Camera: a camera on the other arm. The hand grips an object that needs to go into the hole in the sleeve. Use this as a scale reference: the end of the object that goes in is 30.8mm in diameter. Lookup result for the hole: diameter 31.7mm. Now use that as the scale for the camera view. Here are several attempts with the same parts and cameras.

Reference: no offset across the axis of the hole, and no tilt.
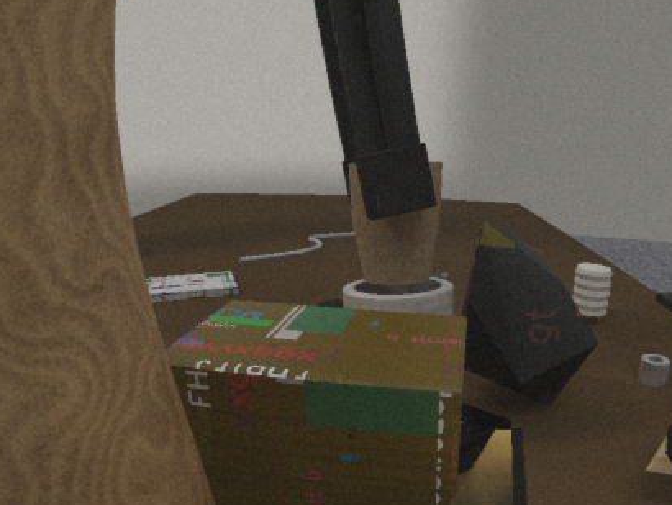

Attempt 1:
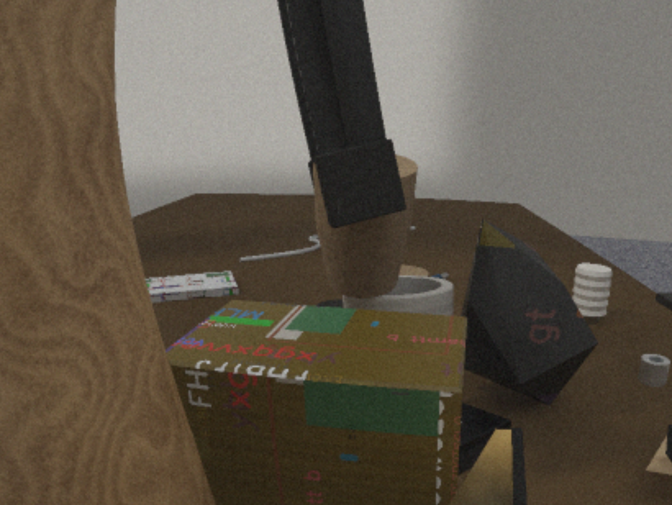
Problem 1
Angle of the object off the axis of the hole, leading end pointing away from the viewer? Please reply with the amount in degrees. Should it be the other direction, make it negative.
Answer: +18
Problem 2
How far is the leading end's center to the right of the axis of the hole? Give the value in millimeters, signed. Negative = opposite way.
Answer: -12.1
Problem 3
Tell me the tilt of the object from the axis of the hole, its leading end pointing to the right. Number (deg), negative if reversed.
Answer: -3
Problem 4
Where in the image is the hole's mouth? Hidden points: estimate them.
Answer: [397, 285]
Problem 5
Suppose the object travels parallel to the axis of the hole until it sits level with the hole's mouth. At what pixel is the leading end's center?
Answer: [363, 291]
